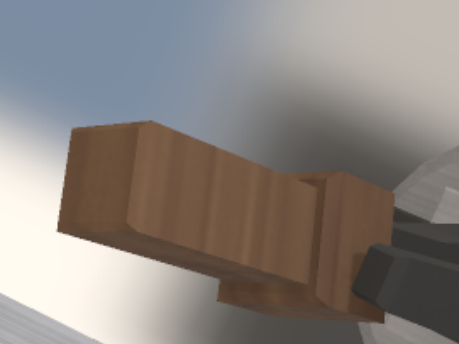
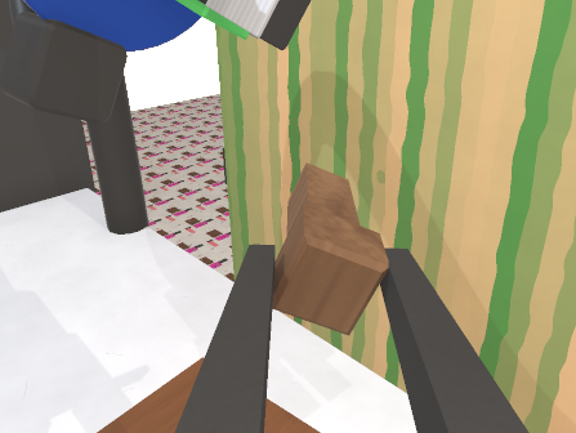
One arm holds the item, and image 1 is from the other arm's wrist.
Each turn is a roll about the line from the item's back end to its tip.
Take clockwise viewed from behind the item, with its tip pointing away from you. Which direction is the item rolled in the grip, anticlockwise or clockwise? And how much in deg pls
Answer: clockwise, 21°
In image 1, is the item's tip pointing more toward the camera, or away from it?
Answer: toward
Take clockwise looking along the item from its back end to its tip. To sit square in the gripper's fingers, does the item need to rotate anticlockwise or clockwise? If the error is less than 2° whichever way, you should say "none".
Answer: anticlockwise
